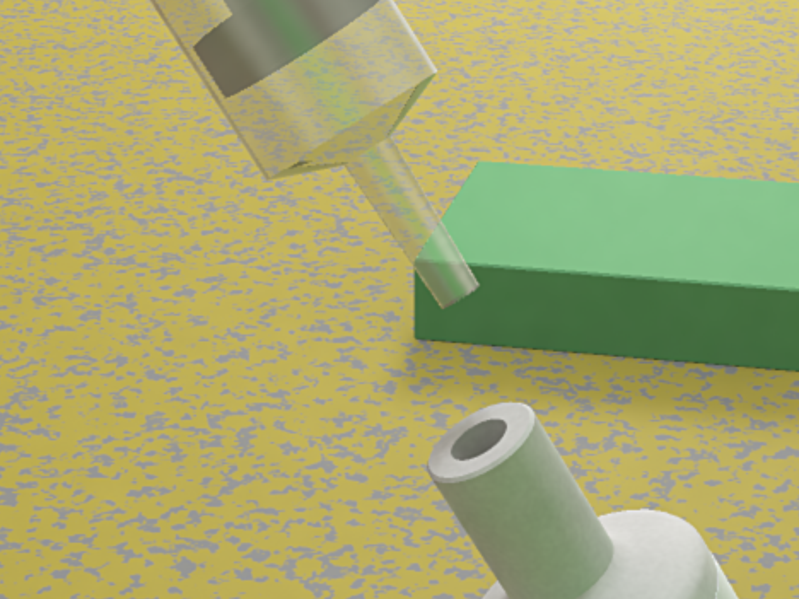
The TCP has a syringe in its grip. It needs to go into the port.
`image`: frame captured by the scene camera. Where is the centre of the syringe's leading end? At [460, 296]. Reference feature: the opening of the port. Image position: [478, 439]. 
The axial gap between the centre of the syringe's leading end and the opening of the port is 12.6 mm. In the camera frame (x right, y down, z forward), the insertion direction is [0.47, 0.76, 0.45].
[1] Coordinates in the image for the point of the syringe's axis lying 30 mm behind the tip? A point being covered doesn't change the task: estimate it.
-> [308, 57]
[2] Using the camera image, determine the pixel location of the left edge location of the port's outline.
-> [451, 456]
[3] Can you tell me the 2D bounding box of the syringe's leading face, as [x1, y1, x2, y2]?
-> [442, 285, 478, 308]
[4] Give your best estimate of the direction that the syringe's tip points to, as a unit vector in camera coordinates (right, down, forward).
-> [0.53, 0.83, 0.15]
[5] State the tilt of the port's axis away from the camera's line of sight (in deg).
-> 63°
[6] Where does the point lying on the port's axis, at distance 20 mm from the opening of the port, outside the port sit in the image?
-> [386, 293]
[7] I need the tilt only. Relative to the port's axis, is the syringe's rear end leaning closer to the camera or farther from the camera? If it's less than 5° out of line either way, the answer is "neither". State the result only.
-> Farther
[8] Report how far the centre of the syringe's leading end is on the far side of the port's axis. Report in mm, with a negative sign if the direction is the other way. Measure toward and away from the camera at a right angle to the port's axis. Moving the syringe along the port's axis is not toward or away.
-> 6
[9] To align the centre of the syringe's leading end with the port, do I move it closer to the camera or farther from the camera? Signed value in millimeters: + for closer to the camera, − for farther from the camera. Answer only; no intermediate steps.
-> 6
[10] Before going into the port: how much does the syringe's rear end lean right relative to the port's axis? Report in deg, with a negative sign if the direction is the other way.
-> -1
